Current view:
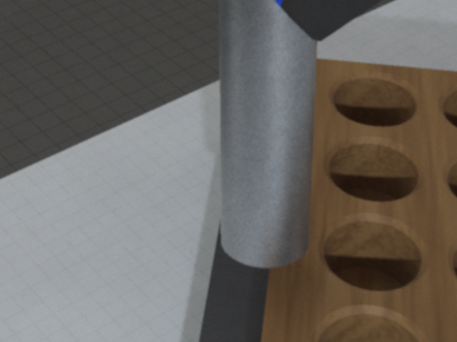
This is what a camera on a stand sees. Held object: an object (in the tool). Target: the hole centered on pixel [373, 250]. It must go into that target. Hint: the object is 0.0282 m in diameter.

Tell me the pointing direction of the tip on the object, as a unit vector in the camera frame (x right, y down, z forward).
[0.02, 0.88, 0.47]
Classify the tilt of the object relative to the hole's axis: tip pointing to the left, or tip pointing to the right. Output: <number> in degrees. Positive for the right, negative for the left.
3
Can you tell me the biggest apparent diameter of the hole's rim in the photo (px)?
100 px
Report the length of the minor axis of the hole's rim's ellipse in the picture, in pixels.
68 px
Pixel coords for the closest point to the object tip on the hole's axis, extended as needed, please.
(376, 229)
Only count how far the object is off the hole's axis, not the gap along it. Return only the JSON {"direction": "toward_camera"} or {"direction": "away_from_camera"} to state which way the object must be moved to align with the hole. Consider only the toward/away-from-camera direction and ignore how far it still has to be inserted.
{"direction": "away_from_camera"}
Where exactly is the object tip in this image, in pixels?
(265, 245)
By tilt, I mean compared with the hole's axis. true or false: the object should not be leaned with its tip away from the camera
false
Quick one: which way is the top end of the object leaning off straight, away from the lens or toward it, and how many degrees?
Away from the lens, 8°
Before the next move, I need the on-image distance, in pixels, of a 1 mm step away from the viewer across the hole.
2.1
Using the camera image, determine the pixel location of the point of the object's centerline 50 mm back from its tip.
(267, 108)
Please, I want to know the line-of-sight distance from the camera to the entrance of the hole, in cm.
37.5 cm
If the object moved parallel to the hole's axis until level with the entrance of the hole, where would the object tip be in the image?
(263, 266)
